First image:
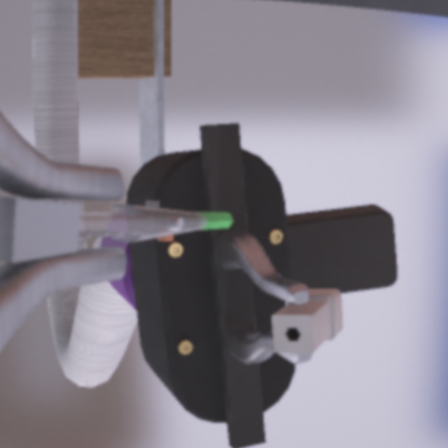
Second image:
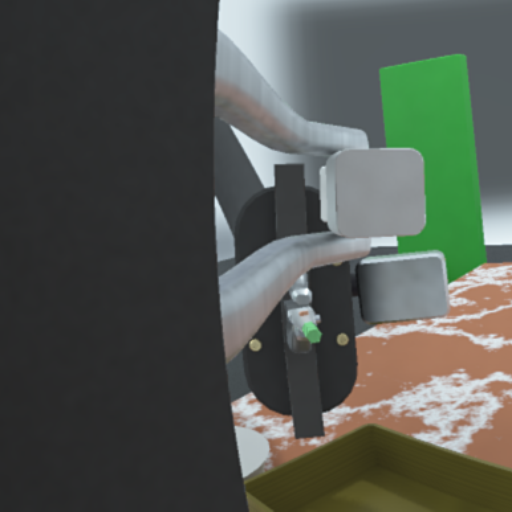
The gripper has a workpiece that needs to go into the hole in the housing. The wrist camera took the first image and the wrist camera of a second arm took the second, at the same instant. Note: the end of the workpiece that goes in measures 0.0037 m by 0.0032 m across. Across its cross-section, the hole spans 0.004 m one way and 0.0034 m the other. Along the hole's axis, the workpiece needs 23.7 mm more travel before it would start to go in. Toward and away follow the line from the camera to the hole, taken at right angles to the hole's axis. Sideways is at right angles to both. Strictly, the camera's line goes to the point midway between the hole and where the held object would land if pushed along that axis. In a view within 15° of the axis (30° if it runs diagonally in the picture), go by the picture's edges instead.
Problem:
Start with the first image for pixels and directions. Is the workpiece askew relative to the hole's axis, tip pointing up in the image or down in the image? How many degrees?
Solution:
Down, 4 degrees
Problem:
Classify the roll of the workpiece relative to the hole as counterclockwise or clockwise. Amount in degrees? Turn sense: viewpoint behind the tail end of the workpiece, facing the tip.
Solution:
Clockwise, 7 degrees
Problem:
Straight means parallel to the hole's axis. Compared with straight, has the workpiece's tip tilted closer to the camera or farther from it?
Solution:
Farther from the camera.
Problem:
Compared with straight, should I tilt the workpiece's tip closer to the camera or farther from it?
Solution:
Closer to the camera.
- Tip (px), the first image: [225, 219]
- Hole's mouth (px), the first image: [292, 334]
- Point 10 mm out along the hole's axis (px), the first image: [279, 346]
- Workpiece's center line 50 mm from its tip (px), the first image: [103, 223]
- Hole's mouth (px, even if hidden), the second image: [348, 193]
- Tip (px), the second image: [313, 335]
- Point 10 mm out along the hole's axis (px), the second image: [339, 193]
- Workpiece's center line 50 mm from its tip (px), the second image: [301, 315]
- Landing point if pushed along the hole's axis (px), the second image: [332, 364]
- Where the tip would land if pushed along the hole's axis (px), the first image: [264, 208]
